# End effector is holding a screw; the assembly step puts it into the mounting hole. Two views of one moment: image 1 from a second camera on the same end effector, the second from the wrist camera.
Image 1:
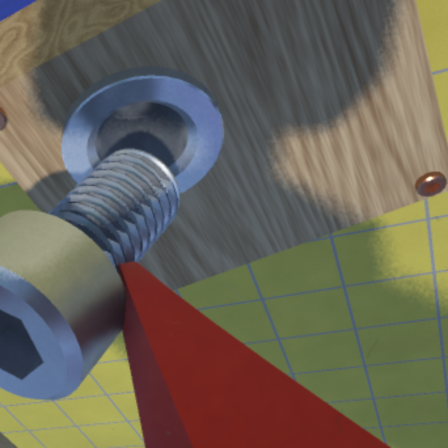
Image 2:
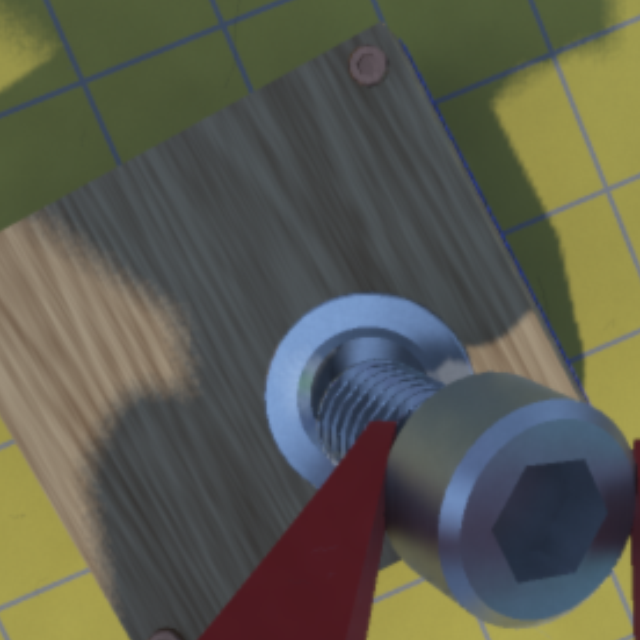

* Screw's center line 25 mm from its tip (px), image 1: (80, 252)
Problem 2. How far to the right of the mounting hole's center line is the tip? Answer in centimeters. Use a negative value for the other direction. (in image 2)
0.2
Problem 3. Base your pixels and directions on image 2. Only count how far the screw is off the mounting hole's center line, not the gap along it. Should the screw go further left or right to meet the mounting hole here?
left
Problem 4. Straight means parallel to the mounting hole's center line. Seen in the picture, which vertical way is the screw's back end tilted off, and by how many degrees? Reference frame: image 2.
Down, 6°
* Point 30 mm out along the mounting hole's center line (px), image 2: (344, 431)
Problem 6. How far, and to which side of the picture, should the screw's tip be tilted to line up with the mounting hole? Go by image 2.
33° to the right
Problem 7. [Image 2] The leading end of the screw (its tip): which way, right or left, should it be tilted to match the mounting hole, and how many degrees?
Right, 33°
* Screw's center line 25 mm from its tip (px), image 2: (446, 460)
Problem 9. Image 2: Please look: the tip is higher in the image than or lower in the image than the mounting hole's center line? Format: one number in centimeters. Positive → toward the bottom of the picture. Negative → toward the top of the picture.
0.0
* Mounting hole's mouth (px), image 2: (369, 400)
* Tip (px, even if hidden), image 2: (370, 416)
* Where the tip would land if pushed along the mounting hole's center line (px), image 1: (134, 145)
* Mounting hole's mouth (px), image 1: (142, 146)
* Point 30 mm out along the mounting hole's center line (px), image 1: (156, 241)
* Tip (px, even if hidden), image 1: (140, 187)
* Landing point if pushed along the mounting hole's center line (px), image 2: (380, 402)
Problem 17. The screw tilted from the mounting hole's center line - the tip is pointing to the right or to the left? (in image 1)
Right
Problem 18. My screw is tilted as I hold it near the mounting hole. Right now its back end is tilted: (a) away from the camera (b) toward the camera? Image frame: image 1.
b
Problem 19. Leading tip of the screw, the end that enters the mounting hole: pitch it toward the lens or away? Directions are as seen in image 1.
Toward the lens
